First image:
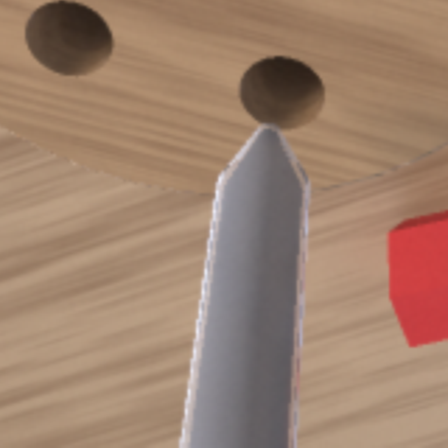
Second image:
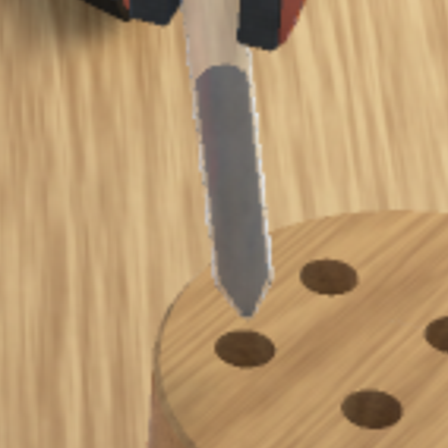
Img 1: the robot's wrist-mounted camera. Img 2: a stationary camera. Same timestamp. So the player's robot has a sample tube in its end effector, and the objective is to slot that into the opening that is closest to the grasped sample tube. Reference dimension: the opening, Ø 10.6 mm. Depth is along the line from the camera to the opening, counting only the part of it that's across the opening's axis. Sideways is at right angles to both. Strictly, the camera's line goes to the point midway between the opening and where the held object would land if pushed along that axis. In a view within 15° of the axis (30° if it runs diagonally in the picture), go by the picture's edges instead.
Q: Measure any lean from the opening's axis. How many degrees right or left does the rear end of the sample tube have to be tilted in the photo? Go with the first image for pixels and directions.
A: 10.6° left.
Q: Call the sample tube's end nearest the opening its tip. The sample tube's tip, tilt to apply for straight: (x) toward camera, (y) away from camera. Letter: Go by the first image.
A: y
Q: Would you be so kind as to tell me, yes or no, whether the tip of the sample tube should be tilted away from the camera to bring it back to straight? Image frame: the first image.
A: Yes
